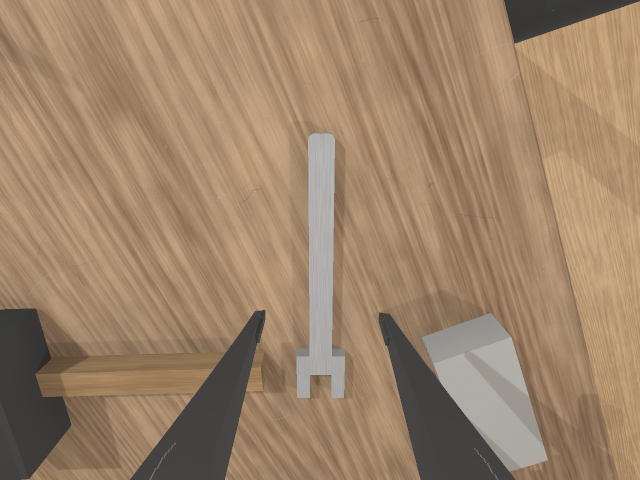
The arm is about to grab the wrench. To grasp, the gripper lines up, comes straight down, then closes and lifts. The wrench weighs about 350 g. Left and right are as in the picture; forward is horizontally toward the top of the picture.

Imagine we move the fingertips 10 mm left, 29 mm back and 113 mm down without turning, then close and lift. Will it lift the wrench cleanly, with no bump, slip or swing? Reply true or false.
false

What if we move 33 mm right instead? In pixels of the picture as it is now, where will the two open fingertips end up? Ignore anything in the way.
(345, 314) and (458, 316)

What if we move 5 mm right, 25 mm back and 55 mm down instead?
(289, 303) and (371, 305)

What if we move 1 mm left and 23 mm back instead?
(266, 360) and (374, 362)

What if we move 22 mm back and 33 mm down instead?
(276, 319) and (367, 321)

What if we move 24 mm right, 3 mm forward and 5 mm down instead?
(324, 302) and (433, 304)

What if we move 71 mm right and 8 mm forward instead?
(439, 297) and (553, 300)

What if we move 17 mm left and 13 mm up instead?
(216, 332) and (338, 334)

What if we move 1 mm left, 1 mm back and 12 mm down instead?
(267, 302) and (372, 305)
